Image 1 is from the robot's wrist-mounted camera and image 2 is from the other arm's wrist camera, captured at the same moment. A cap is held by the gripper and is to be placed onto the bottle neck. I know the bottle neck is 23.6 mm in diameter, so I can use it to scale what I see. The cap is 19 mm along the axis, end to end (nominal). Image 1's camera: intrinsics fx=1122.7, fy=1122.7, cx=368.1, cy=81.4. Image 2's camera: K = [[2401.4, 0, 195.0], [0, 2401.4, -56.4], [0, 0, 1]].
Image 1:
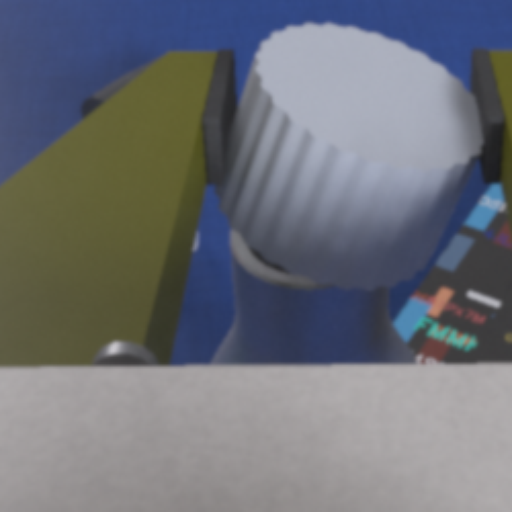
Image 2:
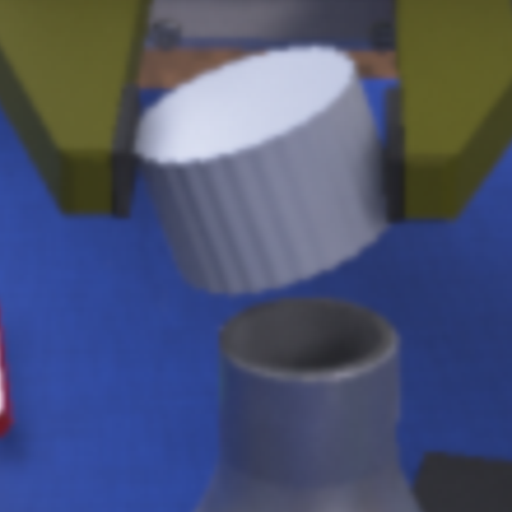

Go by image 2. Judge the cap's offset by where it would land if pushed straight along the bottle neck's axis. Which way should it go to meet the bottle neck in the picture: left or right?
Right

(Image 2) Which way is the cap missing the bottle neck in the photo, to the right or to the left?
It's missing it to the left.

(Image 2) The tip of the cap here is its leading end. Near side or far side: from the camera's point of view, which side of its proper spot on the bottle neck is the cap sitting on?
Far side

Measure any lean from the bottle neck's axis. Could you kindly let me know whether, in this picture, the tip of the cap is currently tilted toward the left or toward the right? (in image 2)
The tip is tilted toward the right.

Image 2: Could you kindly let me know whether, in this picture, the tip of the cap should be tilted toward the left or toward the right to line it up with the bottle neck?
The tip should be tilted toward the left.
